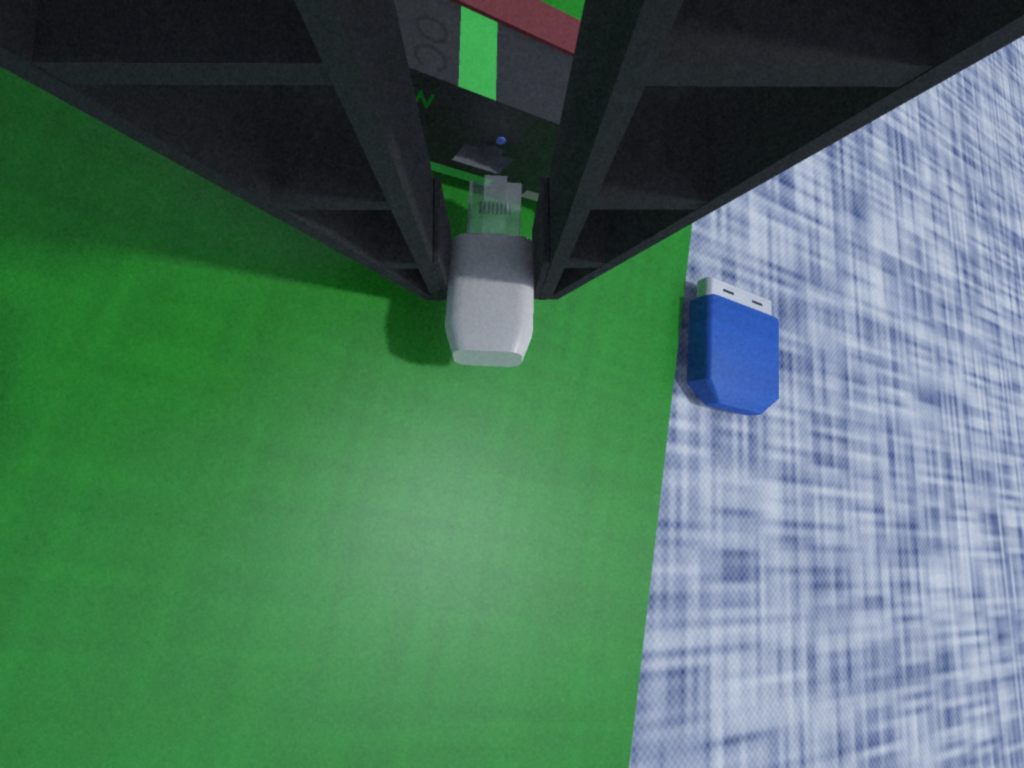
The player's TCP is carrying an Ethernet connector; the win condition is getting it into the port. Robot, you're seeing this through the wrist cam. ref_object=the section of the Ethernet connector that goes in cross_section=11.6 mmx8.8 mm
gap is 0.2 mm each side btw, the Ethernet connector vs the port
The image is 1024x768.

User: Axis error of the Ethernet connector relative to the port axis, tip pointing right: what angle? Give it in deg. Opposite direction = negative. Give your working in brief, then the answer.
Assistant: Tip at (495, 190)
30 mm back along its center line: (490, 308)
If it were straight, that would be at (493, 316)
The difference has a component of 3.5 px left
At about 4.6 px/mm, that's 3.5 / 4.6 = 0.8 mm
Its back end leans asin(0.8 / 30) = 2° that way, so its tip points right
=> 2

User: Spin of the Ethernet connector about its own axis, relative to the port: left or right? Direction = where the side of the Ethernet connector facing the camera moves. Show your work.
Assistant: Across its tip, its midline runs from (470, 189) to (520, 191)
Matched to the port, that would run from (473, 182) to (517, 199)
So it's rolled about 27° left
=> left

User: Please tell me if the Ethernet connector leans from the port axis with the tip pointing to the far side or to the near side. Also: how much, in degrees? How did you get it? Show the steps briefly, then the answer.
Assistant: Tip at (495, 190)
30 mm back along its center line: (490, 308)
If it were straight, that would be at (493, 316)
The difference has a component of 5.9 px to the near side
At about 1.35 px/mm, that's 5.9 / 1.35 = 4.4 mm
Its back end leans asin(4.4 / 30) = 8° that way, so its tip points to the far side
=> 8 degrees to the far side

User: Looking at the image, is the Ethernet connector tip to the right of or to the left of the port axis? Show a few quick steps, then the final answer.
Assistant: Tip at (495, 190), port at (482, 159)
Gap along the axis ≈ 5.9 mm
Pushed straight in, it lands at (496, 167)
Its miss has a component of 13.6 px right
Scale that way ≈ 4.35 px/mm
Offset = 13.6 / 4.35 = 3.1 mm
=> right

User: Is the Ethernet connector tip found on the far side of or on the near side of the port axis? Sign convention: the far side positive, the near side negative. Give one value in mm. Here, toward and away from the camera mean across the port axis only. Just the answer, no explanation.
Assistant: 2.9

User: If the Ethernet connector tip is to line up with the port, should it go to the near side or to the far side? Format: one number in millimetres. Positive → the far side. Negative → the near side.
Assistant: -2.9
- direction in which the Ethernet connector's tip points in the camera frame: [0.04, -0.95, 0.31]
